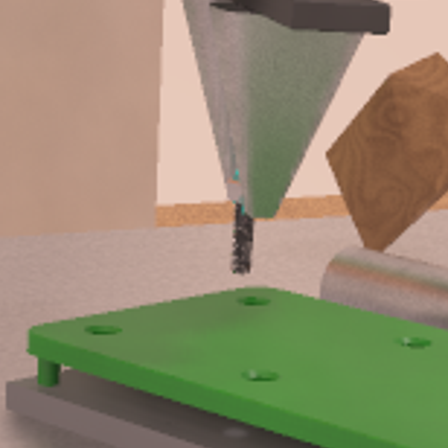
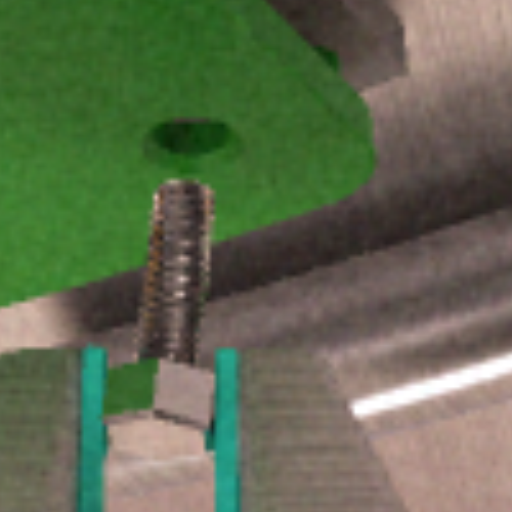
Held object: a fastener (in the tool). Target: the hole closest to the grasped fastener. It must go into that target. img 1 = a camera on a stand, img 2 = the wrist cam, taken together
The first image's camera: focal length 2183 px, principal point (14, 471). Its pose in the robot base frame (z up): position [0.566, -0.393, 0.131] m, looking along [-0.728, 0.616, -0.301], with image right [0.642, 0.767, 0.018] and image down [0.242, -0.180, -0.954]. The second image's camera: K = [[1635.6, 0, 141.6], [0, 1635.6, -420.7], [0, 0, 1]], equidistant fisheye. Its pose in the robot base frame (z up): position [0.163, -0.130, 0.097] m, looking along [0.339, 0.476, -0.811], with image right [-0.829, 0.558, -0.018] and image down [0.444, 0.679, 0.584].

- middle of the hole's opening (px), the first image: (253, 301)
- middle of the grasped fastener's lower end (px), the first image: (240, 271)
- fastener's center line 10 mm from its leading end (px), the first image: (243, 229)
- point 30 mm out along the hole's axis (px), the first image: (260, 172)
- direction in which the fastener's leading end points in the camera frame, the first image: [-0.02, 0.92, 0.39]
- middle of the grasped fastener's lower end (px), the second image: (185, 194)
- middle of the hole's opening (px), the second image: (192, 146)
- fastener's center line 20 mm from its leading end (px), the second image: (159, 417)
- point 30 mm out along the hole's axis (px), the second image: (192, 471)
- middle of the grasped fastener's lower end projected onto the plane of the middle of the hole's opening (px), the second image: (185, 121)
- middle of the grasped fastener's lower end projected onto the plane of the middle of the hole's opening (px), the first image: (238, 302)
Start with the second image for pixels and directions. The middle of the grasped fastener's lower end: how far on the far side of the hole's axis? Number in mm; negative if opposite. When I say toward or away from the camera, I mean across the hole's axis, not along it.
-4
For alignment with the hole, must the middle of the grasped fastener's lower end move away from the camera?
yes
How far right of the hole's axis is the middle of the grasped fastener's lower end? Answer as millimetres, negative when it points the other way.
-1
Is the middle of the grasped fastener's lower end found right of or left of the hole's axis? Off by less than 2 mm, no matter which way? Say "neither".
neither
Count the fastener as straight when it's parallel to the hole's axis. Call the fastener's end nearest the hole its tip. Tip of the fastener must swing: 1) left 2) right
1
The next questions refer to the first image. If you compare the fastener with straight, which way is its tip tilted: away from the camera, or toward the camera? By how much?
Away from the camera, 5 degrees
